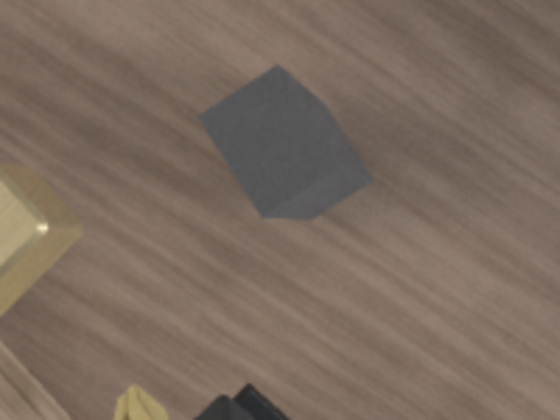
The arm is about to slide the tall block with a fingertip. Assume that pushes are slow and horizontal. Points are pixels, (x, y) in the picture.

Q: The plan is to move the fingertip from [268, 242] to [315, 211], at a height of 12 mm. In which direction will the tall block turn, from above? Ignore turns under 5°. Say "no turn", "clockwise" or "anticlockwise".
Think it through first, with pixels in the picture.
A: In the picture, it goes mostly right.
The center of mass is at [297, 152]. Projected to the push's height, it's at [314, 159].
The push's line passes below the center of mass.
Pushing right, below the center of mass, turns it counterclockwise.
Answer: anticlockwise
